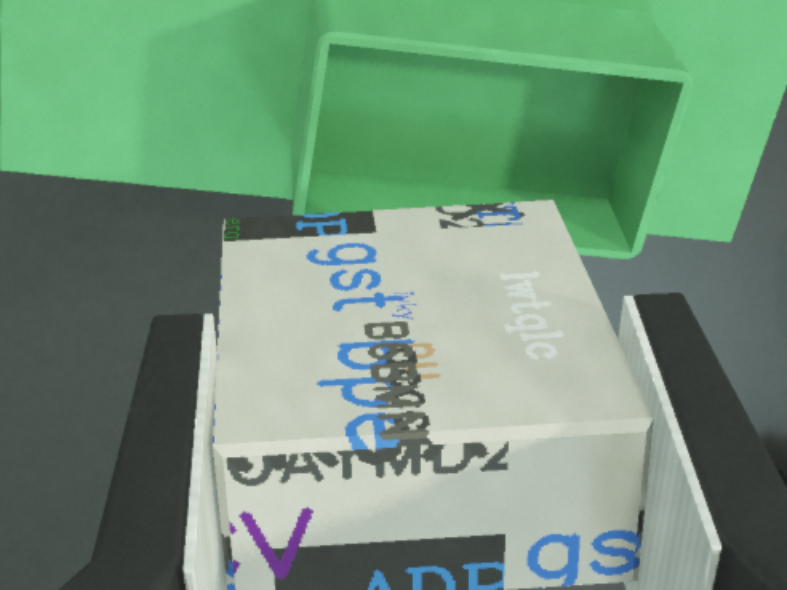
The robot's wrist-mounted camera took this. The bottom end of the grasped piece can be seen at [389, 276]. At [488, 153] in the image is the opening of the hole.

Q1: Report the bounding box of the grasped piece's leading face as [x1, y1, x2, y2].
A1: [231, 203, 544, 345]

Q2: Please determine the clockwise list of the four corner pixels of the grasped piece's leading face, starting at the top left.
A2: [231, 221], [544, 203], [538, 327], [242, 345]

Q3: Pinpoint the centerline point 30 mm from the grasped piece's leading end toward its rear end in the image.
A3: [423, 455]

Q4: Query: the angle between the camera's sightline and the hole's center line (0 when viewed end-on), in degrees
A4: 30 degrees

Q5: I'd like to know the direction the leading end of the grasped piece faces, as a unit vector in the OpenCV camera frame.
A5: [-0.05, -0.46, 0.89]

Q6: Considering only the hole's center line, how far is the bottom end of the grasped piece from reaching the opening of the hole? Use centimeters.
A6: 1.56 cm

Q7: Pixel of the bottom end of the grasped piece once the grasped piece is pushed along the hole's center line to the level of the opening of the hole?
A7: [378, 200]

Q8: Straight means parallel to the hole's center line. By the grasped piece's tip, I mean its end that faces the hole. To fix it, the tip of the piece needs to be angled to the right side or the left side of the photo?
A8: It needs to be angled to the right side.

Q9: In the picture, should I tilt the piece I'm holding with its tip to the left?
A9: No

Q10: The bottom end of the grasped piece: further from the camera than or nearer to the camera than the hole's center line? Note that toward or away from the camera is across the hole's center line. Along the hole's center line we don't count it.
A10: further

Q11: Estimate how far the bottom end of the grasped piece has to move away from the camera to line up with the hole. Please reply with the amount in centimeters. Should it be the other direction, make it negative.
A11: -0.29

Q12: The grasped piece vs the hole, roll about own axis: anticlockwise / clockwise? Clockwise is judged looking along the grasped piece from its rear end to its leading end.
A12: anticlockwise

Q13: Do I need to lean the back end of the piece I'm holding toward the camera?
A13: No.
